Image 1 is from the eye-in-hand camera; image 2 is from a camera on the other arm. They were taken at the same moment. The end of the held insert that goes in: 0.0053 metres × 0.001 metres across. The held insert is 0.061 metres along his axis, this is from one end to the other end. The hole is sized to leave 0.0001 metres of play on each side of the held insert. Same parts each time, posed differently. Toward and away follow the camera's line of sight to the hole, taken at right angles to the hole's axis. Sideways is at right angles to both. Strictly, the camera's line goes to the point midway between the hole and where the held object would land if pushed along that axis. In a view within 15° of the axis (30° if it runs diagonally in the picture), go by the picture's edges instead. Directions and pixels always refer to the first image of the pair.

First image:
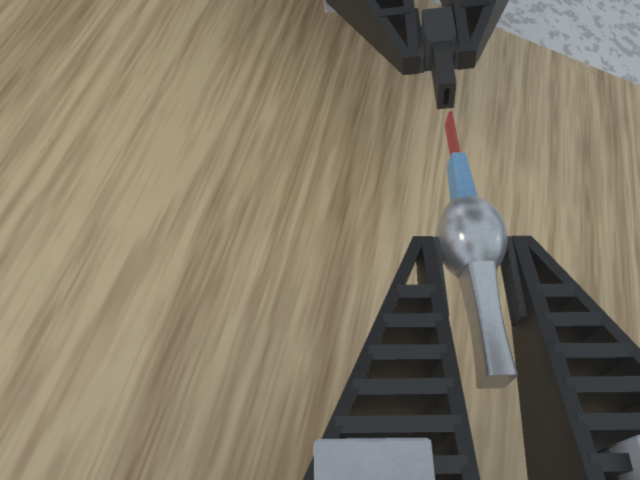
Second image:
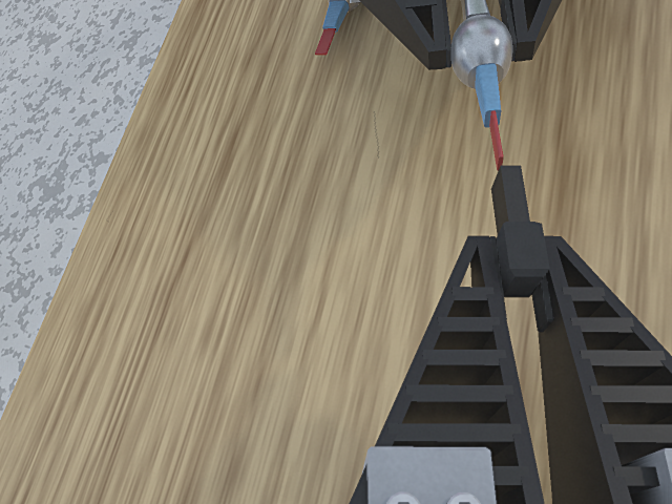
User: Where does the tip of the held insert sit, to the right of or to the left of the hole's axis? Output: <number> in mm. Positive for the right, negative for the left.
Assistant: 0
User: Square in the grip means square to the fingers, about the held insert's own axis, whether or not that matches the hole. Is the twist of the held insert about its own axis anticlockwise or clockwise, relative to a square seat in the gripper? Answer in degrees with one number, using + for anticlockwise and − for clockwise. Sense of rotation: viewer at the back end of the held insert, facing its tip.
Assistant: 0
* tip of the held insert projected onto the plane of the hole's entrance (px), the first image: [445, 102]

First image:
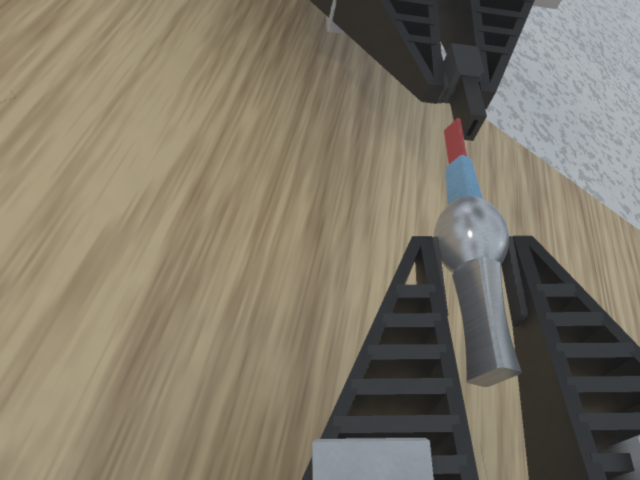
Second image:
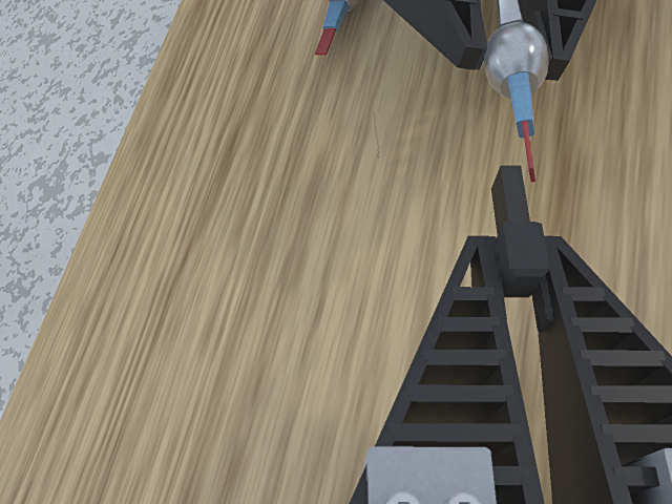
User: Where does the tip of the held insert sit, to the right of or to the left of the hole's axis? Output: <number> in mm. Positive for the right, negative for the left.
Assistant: -4
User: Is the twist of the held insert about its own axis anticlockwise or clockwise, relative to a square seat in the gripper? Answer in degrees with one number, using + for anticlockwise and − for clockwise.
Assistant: -30
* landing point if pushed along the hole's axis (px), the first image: [451, 124]

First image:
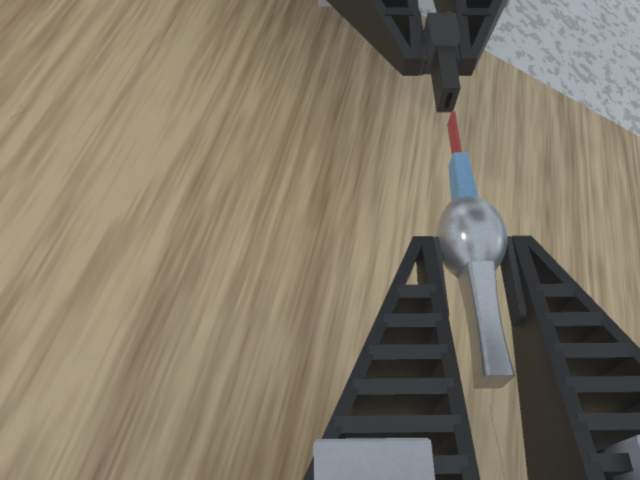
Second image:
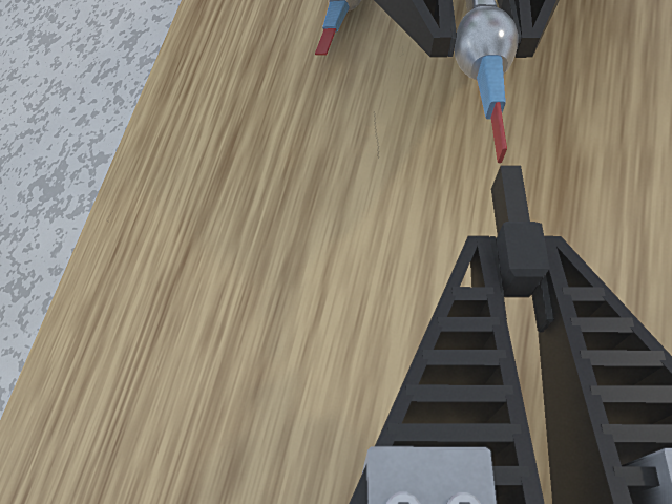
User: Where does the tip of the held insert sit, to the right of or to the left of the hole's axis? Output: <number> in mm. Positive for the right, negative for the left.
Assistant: 0
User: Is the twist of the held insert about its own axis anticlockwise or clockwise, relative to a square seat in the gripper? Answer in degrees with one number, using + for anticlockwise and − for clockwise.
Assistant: 0
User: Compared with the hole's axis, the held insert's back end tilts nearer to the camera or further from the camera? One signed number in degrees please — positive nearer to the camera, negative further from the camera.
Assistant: 0
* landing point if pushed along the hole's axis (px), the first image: [448, 100]
